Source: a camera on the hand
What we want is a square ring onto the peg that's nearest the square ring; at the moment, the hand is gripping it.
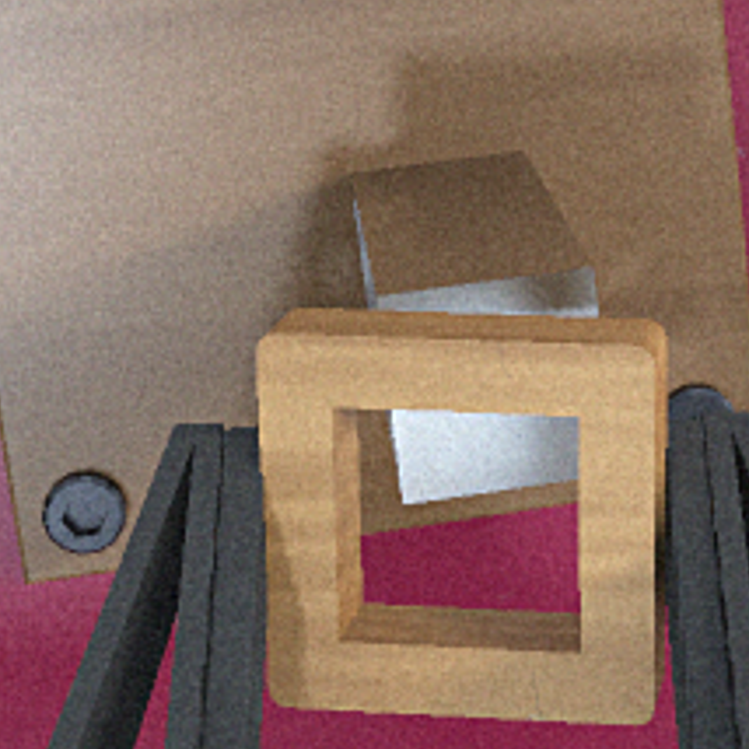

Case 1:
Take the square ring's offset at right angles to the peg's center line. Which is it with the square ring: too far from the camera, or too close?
Too far from the camera, 3.1 mm.

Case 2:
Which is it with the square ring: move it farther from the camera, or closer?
Move it closer to the camera, 3.1 mm.

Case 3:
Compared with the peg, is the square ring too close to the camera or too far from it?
Too far

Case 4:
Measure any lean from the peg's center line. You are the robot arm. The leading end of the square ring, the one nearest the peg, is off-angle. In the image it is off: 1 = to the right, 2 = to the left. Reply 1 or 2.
1

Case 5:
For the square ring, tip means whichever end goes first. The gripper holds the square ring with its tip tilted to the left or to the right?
The tip is tilted to the right.

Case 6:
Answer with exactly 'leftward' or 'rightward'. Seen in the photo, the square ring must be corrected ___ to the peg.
rightward

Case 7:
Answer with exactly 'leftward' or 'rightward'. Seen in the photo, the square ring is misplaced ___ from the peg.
leftward

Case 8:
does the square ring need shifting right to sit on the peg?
yes

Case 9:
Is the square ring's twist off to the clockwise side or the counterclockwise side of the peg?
clockwise

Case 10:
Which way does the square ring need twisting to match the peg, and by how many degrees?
Counterclockwise, 5.9°

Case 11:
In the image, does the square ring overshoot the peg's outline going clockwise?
Yes.
